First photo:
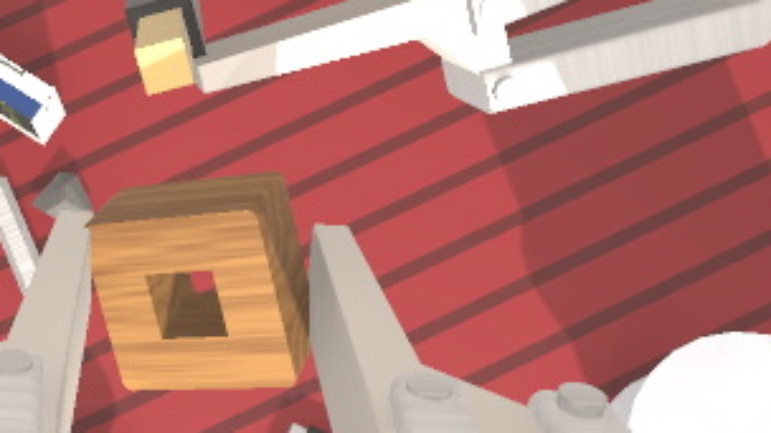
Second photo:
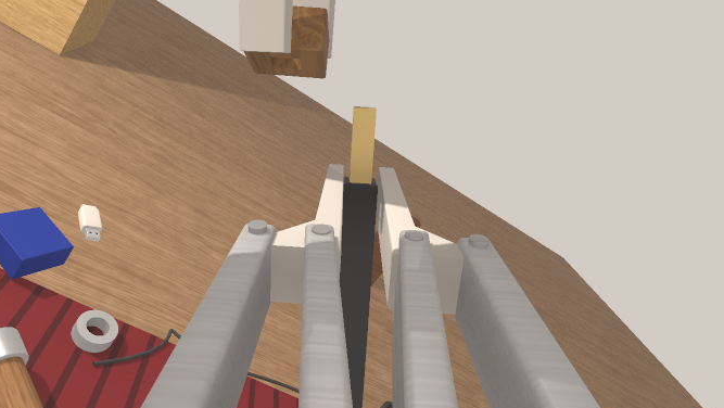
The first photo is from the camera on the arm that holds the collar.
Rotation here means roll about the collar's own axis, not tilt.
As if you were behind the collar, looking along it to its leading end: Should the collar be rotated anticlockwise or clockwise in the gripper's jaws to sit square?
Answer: Clockwise
